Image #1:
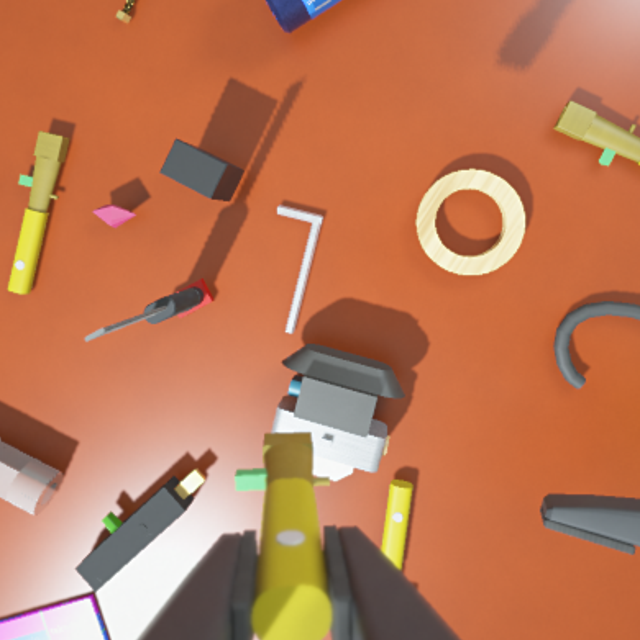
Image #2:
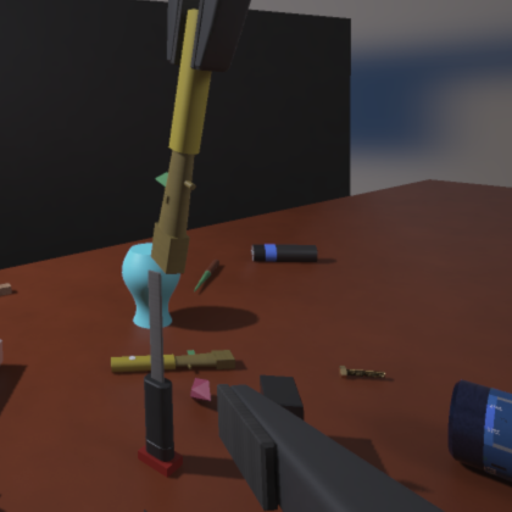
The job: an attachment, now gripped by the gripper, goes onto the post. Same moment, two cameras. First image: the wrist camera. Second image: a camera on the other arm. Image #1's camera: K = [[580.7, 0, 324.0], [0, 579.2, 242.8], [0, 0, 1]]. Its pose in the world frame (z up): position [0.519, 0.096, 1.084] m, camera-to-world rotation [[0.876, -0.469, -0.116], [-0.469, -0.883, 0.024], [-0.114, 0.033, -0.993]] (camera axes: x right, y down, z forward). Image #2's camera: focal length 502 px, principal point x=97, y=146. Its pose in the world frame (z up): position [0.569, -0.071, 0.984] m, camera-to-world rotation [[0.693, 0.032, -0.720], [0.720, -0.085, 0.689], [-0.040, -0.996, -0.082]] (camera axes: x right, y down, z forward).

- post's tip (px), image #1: x=94, y=334
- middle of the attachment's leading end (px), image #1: x=288, y=444
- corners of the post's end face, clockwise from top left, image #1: x=83, y=337, x=102, y=327, x=105, y=331, x=86, y=342
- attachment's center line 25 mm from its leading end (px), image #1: x=288, y=475
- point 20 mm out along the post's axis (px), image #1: x=60, y=347
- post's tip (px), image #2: x=154, y=271
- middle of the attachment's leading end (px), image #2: x=166, y=265
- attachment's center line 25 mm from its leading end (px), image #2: x=177, y=193
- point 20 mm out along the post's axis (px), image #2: x=153, y=230
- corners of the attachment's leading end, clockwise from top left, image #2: x=149, y=256, x=167, y=255, x=184, y=274, x=165, y=275
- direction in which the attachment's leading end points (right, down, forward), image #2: [-0.10, 0.97, 0.23]
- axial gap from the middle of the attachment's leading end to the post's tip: 2.73 cm
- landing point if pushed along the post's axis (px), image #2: x=169, y=345
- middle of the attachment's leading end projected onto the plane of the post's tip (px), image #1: x=303, y=411

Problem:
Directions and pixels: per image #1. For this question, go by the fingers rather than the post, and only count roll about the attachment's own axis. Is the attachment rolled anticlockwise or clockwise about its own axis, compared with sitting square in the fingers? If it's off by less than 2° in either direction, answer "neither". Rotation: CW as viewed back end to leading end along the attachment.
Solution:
neither

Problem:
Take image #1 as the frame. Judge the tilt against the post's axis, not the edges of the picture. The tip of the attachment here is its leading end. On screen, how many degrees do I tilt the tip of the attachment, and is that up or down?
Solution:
6°, up

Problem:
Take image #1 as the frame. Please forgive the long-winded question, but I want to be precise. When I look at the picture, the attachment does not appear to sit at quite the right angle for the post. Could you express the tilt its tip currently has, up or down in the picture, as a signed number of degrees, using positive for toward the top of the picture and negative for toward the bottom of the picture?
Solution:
-6°

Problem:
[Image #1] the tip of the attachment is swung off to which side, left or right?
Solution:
left

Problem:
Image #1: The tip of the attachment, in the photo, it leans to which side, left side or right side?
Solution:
left

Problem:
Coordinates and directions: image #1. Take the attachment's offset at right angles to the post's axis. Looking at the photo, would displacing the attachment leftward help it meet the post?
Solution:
Yes

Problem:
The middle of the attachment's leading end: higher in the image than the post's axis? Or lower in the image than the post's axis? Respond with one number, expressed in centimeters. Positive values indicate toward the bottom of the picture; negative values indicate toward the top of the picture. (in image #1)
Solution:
2.32

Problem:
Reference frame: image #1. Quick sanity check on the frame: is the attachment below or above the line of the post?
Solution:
Below

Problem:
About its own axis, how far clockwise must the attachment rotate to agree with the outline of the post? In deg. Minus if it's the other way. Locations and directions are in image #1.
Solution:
-27

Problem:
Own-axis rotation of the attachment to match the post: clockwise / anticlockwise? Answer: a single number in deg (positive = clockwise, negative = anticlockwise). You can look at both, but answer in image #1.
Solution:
-27

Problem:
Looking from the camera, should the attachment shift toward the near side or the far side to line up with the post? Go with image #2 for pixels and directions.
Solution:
Far side
